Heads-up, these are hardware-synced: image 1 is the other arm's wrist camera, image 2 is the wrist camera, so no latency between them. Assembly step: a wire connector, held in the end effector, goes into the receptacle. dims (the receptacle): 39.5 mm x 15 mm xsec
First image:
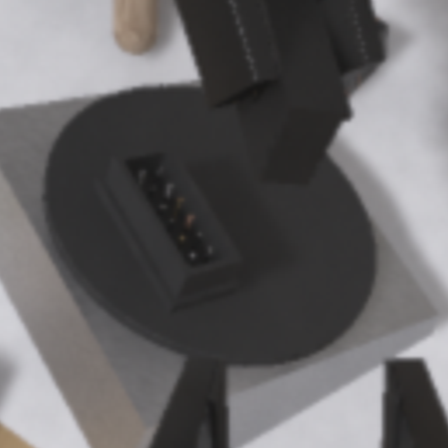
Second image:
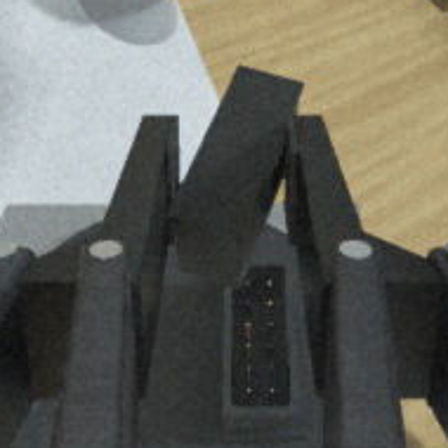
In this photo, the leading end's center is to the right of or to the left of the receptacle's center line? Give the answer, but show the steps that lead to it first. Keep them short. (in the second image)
Leading end at (238, 207), receptacle at (259, 332)
Gap along the axis ≈ 44.7 mm
Pushed straight in, it lands at (239, 292)
Its miss has a component of 20.8 px to the left
Scale that way ≈ 3.73 px/mm
Offset = 20.8 / 3.73 = 5.6 mm
So: left
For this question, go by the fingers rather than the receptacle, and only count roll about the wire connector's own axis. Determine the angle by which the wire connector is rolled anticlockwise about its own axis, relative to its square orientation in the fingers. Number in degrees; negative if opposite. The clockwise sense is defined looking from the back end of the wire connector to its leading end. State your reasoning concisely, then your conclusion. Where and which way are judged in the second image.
Across its leading end, its midline runs from (209, 198) to (268, 216)
Square in the fingers, that would run from (206, 207) to (270, 207)
So it's rolled about 20° clockwise
So: -20
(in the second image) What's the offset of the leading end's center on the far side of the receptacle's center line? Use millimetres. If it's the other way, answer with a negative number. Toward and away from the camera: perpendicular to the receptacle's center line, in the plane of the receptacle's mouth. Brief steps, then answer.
The second image: leading end at (238, 207), receptacle at (259, 332)
The first image: leading end at (266, 122), receptacle at (178, 207)
Let g be the gap along the axis, d the offset away from the second image's camera, and s the offset to the right in the second image
s ≈ -5.6 mm
In the second image it looks 27.4 mm out along the axis: 0.39 g + 0.92 d + 0.03 s = 27.4
In the first image it looks 27.6 mm out along the axis: 0.68 g - 0.52 d - 0.51 s = 27.6
Solving: g = 44.8 mm, d = 11.0 mm
So: 11.0
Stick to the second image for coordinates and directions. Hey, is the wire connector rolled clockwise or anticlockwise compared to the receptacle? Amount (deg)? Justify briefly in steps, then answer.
Across its leading end, its midline runs from (209, 198) to (268, 216)
Matched to the receptacle, that would run from (206, 207) to (270, 207)
So it's rolled about 20° clockwise
So: clockwise, 20°
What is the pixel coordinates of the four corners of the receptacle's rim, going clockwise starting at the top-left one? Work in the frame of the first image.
(122, 159), (167, 151), (233, 256), (189, 268)
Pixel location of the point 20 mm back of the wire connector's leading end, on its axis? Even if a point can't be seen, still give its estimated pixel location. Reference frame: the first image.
(294, 59)
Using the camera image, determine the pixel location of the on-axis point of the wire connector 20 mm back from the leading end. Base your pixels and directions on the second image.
(239, 157)
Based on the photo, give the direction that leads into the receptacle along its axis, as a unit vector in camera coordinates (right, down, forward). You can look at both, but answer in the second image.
[0.01, 0.59, 0.81]
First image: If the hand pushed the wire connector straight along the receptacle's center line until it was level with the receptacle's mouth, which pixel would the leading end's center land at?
(213, 234)
